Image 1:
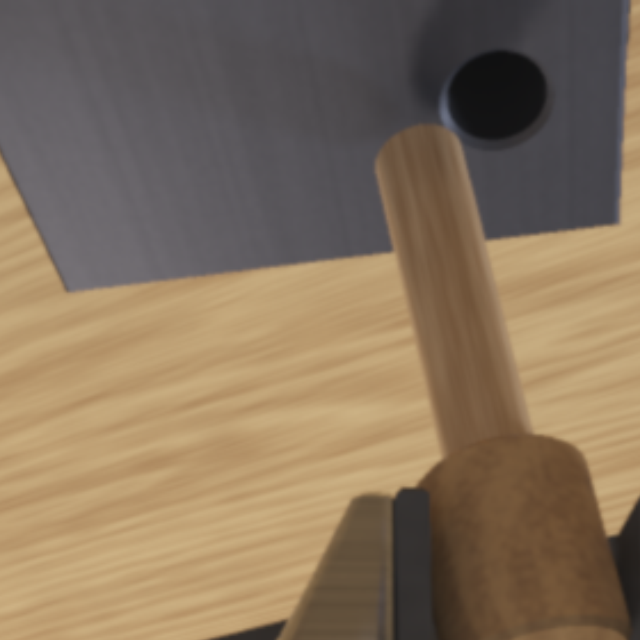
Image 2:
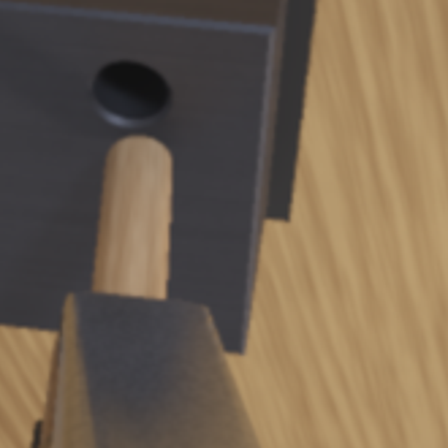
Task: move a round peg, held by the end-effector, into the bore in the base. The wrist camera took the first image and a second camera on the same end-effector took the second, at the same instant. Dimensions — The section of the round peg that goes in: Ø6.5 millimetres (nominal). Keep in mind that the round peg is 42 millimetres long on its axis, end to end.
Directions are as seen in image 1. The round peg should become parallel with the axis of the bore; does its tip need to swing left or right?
Right
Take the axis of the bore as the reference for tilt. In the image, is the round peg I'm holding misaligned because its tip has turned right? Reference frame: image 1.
No
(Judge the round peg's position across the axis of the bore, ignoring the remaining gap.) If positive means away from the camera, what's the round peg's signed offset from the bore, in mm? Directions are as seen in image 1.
+2 mm
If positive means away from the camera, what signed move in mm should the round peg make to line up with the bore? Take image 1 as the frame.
-2 mm
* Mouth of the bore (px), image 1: (497, 101)
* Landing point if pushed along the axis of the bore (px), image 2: (142, 143)
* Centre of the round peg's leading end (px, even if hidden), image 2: (139, 159)
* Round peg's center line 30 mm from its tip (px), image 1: (501, 502)
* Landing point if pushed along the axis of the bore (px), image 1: (415, 128)
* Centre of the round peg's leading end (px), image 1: (416, 151)
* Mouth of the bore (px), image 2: (129, 94)
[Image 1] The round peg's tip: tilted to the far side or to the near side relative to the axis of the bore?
Near side
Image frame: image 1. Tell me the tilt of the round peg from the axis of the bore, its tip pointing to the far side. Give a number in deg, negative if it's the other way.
-6
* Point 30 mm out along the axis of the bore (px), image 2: (73, 330)
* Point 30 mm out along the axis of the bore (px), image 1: (521, 434)
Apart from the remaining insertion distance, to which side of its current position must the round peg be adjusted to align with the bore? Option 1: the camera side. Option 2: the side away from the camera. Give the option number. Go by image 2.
1
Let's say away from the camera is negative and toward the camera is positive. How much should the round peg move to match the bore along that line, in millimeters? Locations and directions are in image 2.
+6 mm
